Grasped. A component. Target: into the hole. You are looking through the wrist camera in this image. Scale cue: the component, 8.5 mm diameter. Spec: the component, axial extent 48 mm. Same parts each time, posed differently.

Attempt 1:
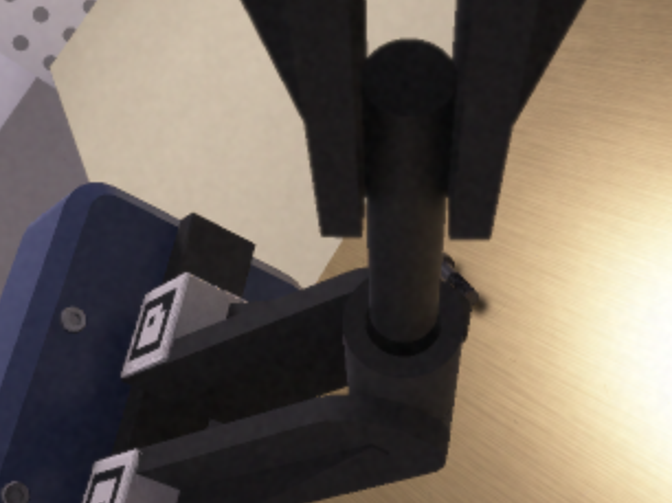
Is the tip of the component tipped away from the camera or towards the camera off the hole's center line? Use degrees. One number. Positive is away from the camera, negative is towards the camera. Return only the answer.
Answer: 0

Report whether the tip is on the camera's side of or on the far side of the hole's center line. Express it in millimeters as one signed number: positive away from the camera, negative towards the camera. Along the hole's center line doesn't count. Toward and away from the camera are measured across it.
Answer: 0

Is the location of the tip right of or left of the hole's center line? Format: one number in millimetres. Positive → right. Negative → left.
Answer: 0

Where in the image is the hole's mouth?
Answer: (403, 321)

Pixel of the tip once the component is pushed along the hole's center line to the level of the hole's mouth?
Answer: (403, 321)

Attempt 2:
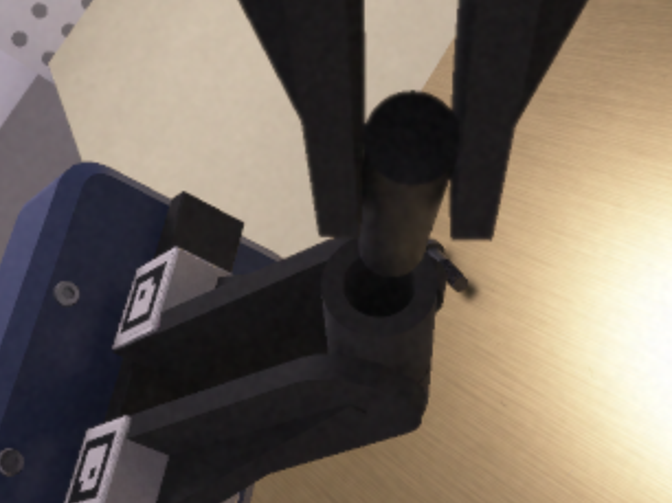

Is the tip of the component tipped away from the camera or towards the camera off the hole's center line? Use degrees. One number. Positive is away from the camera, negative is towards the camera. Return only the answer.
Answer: 18

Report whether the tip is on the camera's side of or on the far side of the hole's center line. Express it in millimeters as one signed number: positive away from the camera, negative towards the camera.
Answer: 1

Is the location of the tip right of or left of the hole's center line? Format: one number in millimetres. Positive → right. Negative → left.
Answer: 2

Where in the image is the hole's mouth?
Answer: (379, 284)

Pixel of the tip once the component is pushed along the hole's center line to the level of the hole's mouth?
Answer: (391, 274)

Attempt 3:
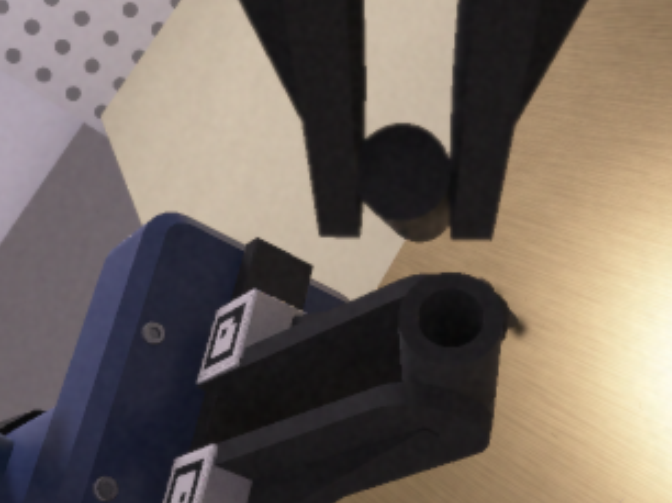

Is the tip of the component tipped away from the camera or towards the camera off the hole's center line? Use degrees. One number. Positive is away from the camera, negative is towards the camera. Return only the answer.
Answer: 29

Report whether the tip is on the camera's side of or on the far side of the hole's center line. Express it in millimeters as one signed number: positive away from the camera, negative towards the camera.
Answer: 1

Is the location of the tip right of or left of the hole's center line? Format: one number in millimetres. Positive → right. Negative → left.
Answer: -4

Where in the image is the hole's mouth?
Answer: (450, 317)

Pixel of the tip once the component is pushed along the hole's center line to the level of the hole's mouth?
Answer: (422, 311)

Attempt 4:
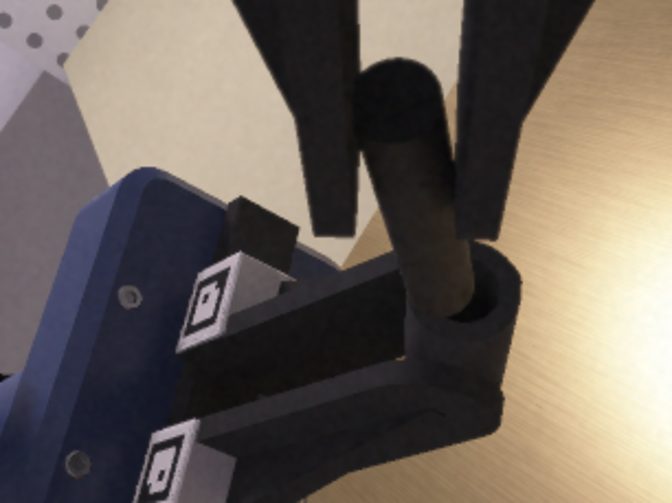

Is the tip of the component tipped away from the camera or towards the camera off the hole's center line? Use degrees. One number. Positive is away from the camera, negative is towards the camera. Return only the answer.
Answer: 8

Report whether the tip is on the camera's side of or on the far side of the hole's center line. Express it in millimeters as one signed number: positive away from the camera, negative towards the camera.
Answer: -5

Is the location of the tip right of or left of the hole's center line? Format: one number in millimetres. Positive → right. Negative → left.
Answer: -3

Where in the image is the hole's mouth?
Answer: (464, 290)

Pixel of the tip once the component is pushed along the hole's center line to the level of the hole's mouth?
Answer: (437, 320)

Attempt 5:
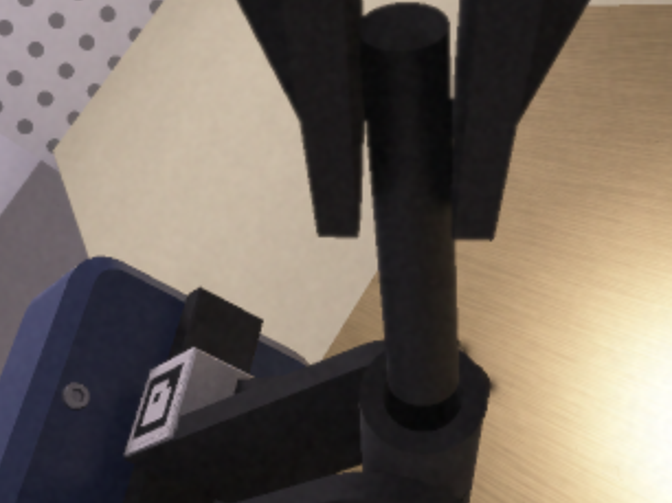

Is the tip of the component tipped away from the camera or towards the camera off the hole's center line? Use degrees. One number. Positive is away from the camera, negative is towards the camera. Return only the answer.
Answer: -16

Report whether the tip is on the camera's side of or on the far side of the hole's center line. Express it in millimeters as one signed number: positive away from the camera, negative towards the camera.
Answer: 0

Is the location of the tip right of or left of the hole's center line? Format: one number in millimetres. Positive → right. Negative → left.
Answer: 0

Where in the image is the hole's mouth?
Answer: (422, 395)

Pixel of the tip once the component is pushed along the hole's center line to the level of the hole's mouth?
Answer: (422, 392)

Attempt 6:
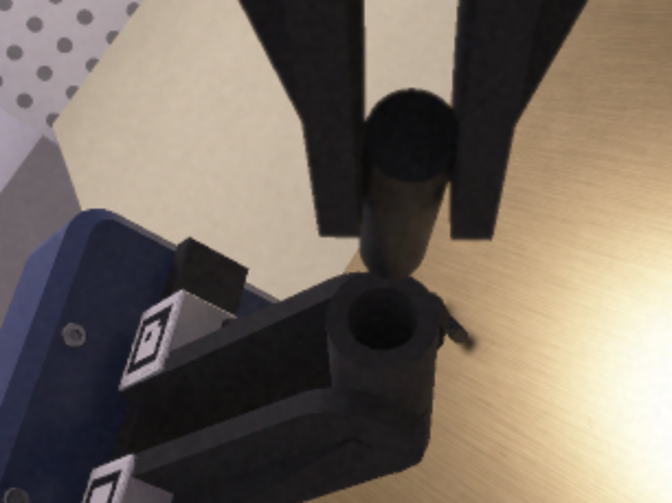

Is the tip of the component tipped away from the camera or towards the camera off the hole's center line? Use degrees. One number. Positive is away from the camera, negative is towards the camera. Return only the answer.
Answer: 20

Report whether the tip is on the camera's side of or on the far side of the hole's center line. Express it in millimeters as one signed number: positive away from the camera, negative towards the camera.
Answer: 3

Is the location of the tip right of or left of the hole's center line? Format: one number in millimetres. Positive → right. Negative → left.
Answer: 1

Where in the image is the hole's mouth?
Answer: (382, 318)

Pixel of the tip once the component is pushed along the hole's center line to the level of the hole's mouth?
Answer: (392, 301)

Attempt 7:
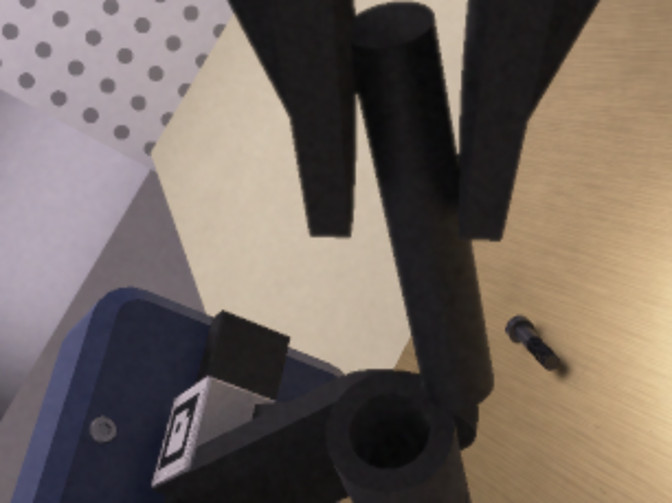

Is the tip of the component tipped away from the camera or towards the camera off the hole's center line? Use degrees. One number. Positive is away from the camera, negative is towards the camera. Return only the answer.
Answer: -20

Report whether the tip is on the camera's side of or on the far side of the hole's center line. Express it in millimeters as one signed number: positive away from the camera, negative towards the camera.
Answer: 2

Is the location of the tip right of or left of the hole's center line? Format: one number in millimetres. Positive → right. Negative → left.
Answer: 9

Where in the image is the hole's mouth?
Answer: (389, 430)

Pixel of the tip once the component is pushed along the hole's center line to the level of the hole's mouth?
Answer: (460, 393)

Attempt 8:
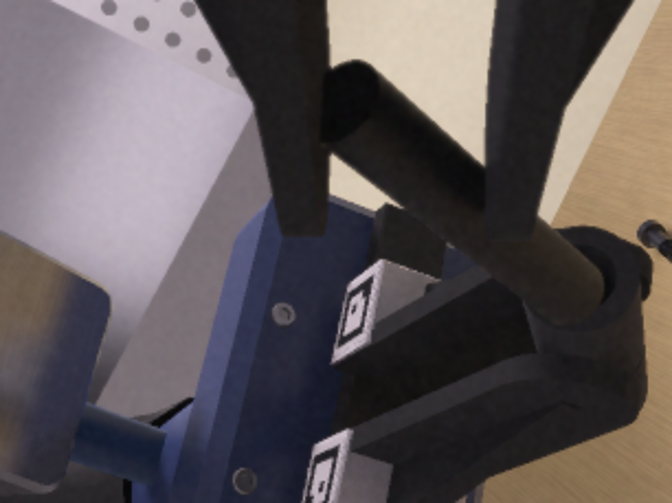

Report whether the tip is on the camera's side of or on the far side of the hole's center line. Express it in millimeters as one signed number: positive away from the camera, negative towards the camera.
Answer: -7

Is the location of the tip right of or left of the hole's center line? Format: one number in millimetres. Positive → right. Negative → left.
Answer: -1

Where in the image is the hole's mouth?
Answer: (578, 277)

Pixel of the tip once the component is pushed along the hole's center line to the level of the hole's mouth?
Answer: (577, 326)
